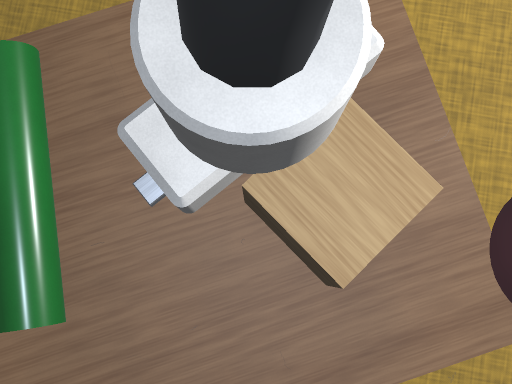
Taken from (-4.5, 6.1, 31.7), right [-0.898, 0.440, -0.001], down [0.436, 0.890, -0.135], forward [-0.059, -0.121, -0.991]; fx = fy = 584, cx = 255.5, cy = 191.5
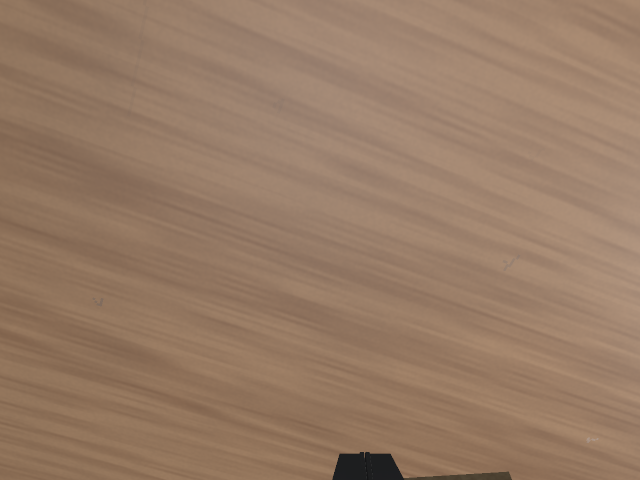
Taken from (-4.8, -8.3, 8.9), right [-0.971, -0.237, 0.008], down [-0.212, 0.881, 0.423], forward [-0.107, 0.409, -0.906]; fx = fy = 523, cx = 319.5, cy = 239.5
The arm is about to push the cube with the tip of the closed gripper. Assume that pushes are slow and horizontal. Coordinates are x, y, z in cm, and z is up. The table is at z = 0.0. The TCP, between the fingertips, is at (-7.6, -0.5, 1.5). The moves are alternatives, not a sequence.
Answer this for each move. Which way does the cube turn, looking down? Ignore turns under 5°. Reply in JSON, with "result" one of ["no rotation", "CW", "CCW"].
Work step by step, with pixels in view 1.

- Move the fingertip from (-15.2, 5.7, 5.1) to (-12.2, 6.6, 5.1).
Center of mass: (333, 195)
Path: (458, 159) to (412, 206)
Looking along the push, its line passes 2.9 cm left of the center of mass.
Pushing on the left turns it clockwise.
Answer: {"result": "CW"}

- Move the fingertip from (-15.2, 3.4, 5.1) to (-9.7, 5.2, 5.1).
Center of mass: (333, 195)
Path: (435, 117) to (347, 203)
Looking along the push, its line passes 0.7 cm left of the center of mass.
Pushing on the left turns it clockwise.
Answer: {"result": "CW"}
